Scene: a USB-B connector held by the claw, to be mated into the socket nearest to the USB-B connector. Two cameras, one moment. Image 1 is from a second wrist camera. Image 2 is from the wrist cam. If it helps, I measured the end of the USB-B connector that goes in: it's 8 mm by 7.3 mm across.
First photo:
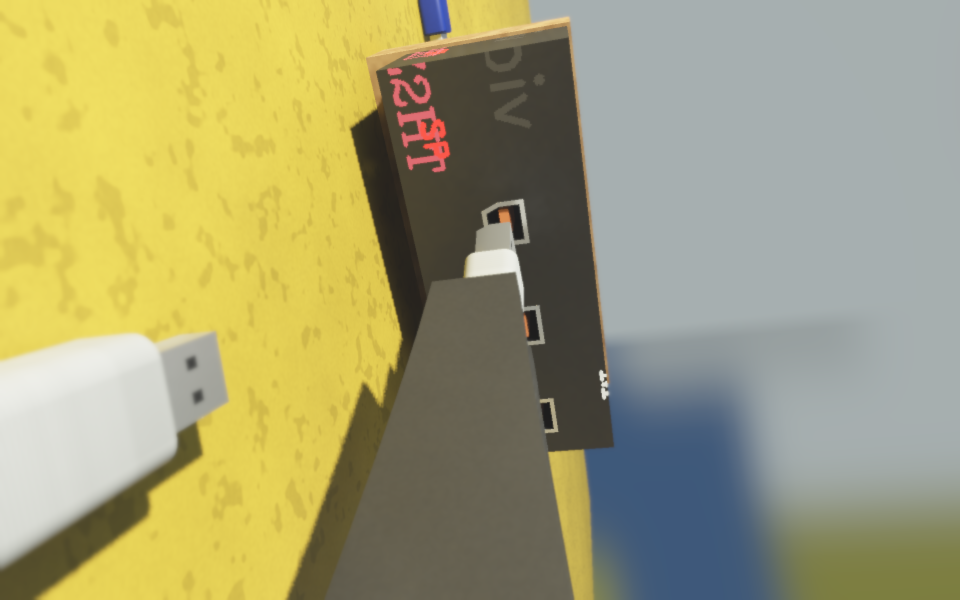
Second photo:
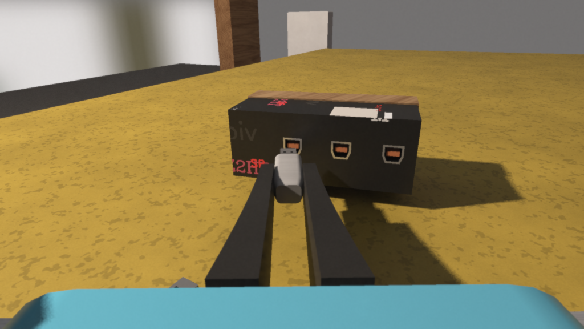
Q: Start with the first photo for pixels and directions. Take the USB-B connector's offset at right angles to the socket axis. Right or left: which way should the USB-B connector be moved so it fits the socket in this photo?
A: right
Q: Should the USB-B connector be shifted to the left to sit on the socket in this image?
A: No
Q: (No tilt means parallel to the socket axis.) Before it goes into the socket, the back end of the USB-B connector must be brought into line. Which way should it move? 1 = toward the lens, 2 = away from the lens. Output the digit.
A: 1
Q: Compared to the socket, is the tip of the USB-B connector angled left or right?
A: Left.
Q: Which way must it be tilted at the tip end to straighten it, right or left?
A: right
